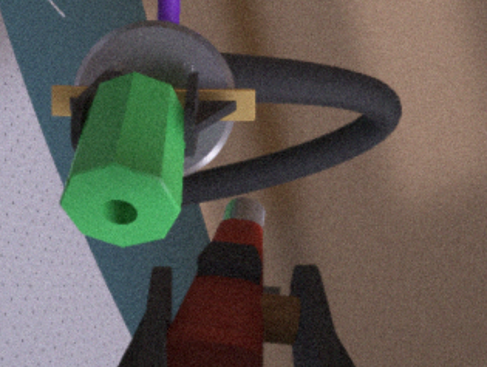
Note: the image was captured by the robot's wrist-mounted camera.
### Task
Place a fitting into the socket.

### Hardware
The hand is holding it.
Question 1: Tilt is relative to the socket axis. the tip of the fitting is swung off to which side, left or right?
right
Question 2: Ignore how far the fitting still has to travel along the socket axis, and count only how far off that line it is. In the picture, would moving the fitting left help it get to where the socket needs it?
Yes
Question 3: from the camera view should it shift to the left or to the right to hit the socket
to the left
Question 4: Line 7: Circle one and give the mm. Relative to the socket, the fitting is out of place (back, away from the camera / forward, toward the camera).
Forward, toward the camera, 20.3 mm
